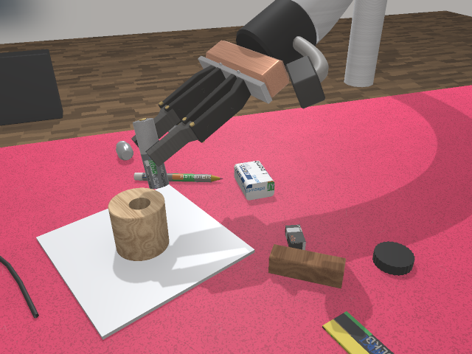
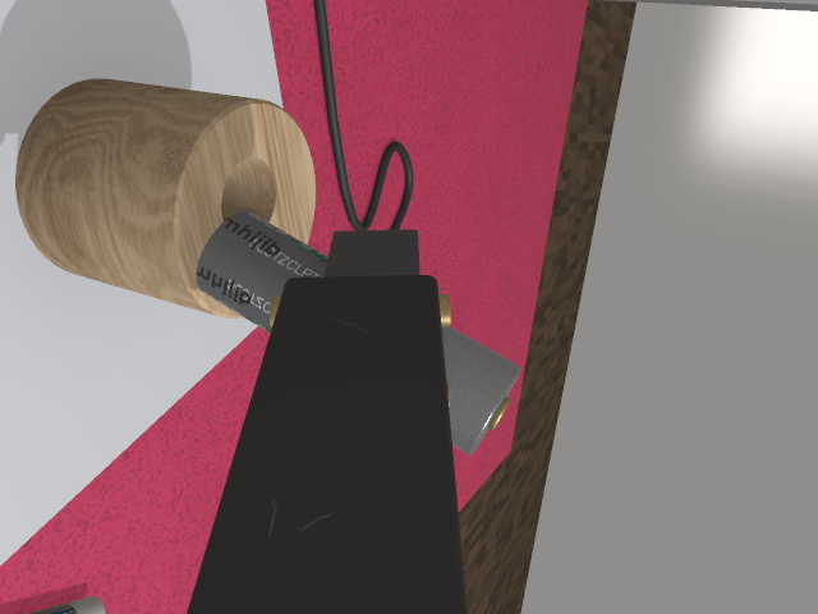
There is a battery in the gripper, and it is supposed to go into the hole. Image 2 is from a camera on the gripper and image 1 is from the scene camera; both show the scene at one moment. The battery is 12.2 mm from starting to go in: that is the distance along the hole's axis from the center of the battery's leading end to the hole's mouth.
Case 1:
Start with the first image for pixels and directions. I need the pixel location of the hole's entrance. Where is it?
(139, 203)
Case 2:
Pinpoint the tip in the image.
(159, 185)
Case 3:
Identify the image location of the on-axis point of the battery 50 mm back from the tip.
(147, 139)
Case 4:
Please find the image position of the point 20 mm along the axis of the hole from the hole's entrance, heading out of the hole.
(137, 187)
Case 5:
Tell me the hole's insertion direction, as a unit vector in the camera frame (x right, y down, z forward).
[0.01, 0.86, 0.51]
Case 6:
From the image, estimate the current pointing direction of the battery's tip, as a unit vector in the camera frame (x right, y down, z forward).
[0.19, 0.95, 0.26]
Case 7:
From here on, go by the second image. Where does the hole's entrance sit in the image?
(249, 200)
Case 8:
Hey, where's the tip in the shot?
(226, 251)
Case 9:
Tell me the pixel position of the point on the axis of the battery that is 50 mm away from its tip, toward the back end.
(414, 363)
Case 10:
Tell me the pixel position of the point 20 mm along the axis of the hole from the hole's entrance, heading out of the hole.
(314, 213)
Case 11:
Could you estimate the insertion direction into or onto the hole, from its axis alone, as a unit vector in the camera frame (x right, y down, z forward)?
[-0.89, -0.22, 0.40]
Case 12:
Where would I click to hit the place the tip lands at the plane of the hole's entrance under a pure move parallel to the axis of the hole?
(185, 241)
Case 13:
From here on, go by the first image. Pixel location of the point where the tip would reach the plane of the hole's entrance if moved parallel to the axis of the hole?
(160, 195)
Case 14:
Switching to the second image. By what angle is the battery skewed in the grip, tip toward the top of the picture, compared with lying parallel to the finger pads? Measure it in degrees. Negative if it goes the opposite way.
19
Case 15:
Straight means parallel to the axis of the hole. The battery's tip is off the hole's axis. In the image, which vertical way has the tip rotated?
Up
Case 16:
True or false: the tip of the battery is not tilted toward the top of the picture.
False
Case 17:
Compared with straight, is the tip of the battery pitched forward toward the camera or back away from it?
The tip is pitched forward toward the camera.
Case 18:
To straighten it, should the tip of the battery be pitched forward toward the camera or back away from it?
The tip should be pitched back away from the camera.
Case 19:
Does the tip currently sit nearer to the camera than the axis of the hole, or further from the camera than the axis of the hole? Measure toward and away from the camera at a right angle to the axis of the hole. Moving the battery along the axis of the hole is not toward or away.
Nearer
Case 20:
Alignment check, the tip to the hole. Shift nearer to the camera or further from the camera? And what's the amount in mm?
Further, 20 mm
